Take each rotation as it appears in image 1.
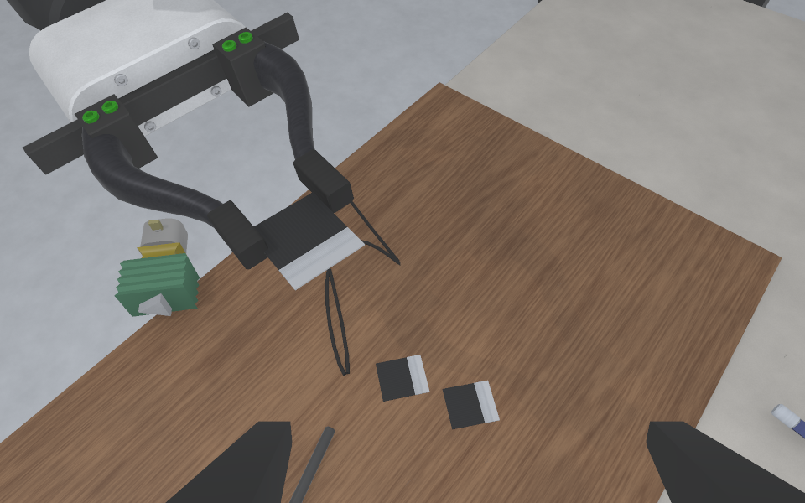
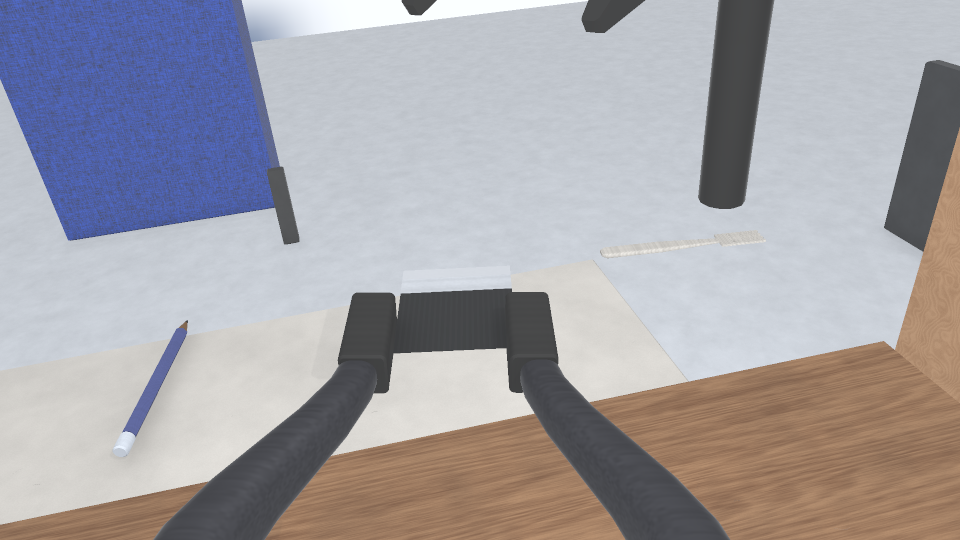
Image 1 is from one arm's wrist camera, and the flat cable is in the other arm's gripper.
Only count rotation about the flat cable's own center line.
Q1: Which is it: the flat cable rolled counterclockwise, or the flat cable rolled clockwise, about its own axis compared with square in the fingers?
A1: clockwise
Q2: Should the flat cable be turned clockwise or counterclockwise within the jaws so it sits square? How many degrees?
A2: counterclockwise, 3.2°
